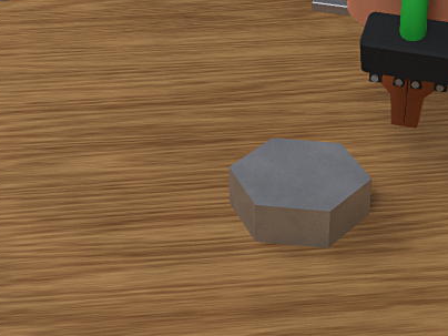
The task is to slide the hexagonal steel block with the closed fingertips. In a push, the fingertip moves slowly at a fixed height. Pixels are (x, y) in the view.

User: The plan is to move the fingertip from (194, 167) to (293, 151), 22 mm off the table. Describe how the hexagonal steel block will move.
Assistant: It slides, and turns clockwise by about 25° (seen from above).

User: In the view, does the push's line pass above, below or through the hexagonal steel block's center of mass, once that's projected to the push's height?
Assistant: Above it

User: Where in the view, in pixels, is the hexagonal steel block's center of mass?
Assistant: (299, 190)

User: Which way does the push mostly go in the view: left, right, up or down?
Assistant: right
